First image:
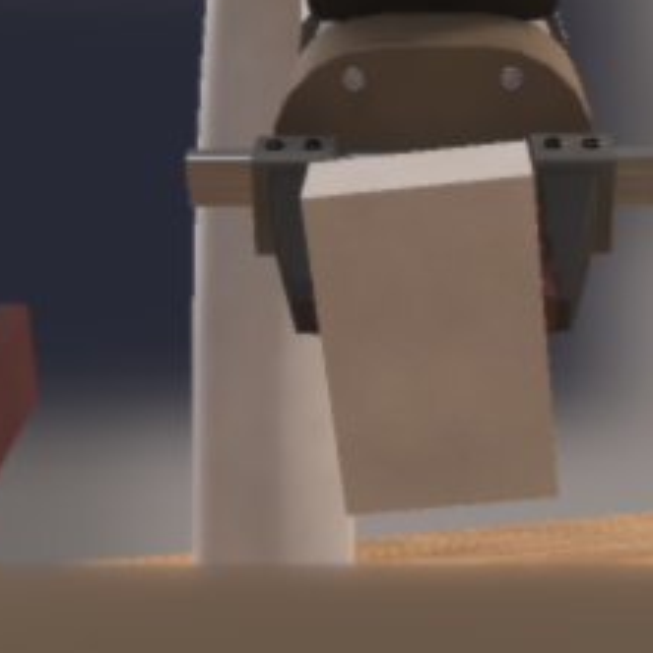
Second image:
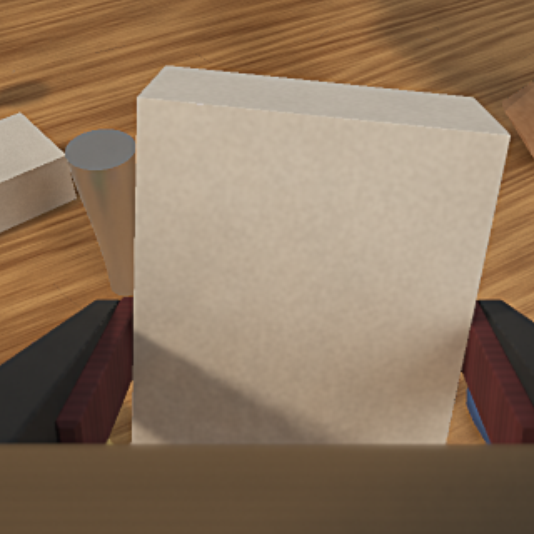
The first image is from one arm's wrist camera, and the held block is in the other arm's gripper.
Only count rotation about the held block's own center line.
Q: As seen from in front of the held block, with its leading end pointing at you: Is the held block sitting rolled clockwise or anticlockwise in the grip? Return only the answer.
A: anticlockwise
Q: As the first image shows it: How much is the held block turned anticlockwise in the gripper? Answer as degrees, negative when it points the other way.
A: 6
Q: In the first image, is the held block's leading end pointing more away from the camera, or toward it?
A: toward
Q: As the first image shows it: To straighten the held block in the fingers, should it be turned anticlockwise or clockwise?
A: clockwise
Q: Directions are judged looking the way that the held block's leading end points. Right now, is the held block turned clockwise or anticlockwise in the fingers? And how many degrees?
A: 6 deg clockwise
